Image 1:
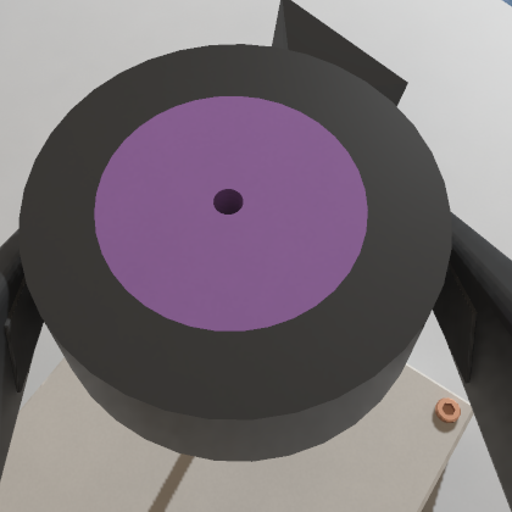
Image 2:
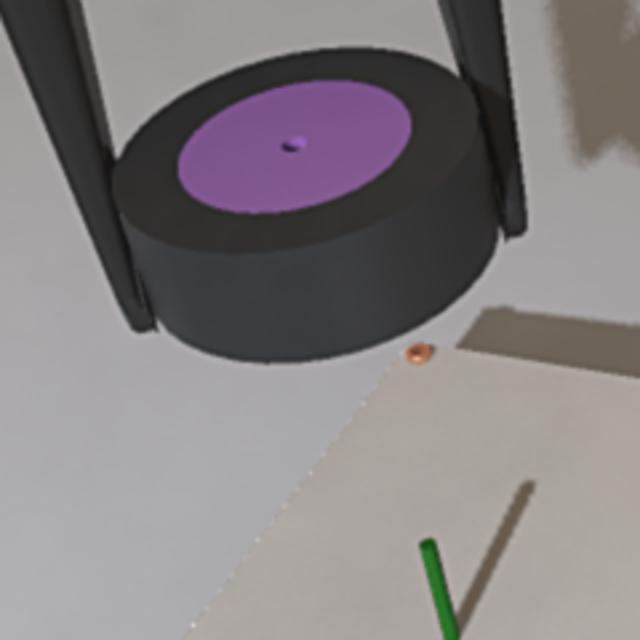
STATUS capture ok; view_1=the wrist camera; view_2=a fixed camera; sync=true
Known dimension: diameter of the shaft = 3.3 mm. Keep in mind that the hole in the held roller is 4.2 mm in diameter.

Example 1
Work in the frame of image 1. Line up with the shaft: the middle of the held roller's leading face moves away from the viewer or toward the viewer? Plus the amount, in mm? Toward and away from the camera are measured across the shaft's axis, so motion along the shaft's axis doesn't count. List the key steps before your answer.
Image 1: leading end at (231, 269), shaft at (216, 363)
Image 2: leading end at (324, 256), shaft at (427, 544)
Let g be the gap along the axis, d the offset away from image 1's camera, and s the offset to the right in image 1
s ≈ 4.2 mm
In image 1 it looks 14.4 mm out along the axis: 0.33 g + 0.94 d - 0.03 s = 14.4
In image 2 it looks 50.2 mm out along the axis: 0.76 g - 0.65 d - 0.03 s = 50.2
Solving: g = 61.1 mm, d = -6.0 mm
So: Away, 6.0 mm

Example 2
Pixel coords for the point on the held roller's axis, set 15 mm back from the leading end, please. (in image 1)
(229, 224)

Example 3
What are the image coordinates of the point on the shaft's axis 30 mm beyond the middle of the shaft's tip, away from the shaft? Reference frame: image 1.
(211, 313)

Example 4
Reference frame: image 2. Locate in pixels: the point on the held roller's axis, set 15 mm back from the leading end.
(303, 179)

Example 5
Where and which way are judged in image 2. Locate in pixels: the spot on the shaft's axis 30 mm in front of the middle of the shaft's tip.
(394, 416)

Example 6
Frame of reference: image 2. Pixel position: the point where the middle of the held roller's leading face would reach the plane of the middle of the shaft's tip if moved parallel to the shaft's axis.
(398, 530)

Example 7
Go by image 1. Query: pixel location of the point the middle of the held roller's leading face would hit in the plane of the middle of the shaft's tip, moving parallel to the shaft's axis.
(237, 388)
